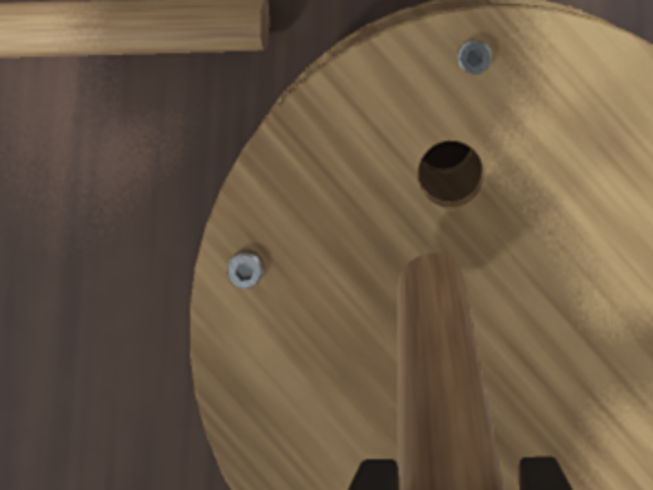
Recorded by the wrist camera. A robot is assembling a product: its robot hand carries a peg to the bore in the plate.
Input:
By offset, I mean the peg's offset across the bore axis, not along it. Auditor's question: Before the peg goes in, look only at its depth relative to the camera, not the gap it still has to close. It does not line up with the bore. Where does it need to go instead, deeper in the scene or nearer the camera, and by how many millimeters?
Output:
Nearer the camera, 13.8 mm
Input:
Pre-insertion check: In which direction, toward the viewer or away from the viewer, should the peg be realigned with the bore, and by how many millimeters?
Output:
Toward the viewer, 13.8 mm
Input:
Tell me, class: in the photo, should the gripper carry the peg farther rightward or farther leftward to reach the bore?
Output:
It should carry it farther rightward.
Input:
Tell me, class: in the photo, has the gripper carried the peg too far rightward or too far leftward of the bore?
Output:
It has carried it too far leftward.
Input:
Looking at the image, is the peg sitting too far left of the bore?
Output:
Yes
